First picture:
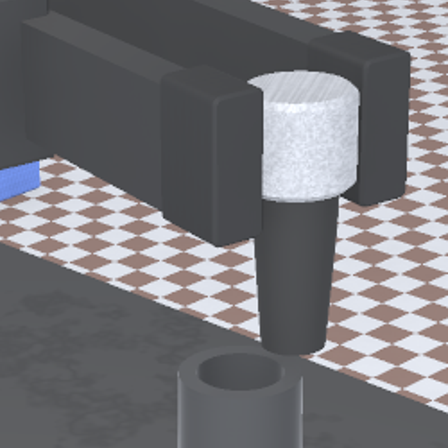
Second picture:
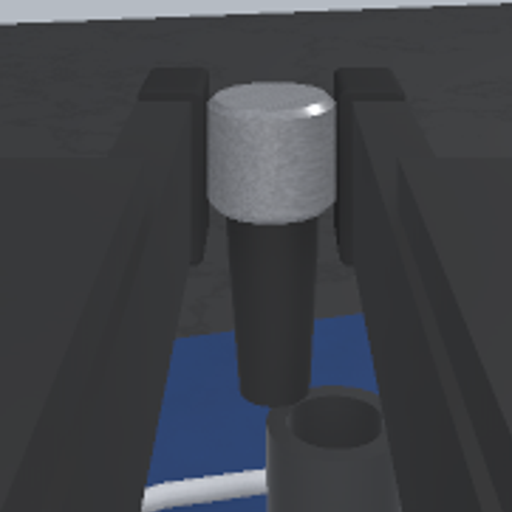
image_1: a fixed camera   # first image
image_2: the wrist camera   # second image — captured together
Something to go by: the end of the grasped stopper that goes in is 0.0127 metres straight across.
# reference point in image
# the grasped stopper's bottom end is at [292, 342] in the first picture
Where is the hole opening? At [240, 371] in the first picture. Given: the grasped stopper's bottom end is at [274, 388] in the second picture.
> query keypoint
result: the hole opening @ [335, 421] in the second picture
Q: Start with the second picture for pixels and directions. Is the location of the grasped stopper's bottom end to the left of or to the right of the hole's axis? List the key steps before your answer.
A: Tip at [274, 388], hole at [335, 421]
Gap along the axis ≈ 3.5 mm
Pushed straight in, it lands at [274, 413]
Its miss has a component of 60.6 px left
Scale that way ≈ 7.21 px/mm
Offset = 60.6 / 7.21 = 8.4 mm
Final answer: left
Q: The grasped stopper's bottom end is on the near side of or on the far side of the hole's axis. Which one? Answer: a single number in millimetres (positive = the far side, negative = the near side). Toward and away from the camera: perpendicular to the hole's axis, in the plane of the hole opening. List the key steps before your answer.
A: The second picture: tip at [274, 388], hole at [335, 421]
The first picture: tip at [292, 342], hole at [240, 371]
Let g be the gap along the axis, d the offset away from the second picture's camera, and s the offset to the right in the second picture
s ≈ -8.4 mm
In the second picture it looks 3.9 mm out along the axis: 0.88 g + 0.48 d + 0.01 s = 3.9
In the first picture it looks 4.5 mm out along the axis: 0.9 g - 0.36 d - 0.24 s = 4.5
Solving: g = 3.5 mm, d = 1.9 mm
Final answer: 1.9
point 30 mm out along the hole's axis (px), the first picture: [240, 190]
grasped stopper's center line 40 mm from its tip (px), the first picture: [297, 94]
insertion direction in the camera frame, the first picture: [0.07, 0.90, 0.43]
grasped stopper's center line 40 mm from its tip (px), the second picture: [270, 104]
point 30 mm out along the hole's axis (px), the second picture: [334, 204]
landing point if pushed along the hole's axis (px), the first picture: [292, 363]
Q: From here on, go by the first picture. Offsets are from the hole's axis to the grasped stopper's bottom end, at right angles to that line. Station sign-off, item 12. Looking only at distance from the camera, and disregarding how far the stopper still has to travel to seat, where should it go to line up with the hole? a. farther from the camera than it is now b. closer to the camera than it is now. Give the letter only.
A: b
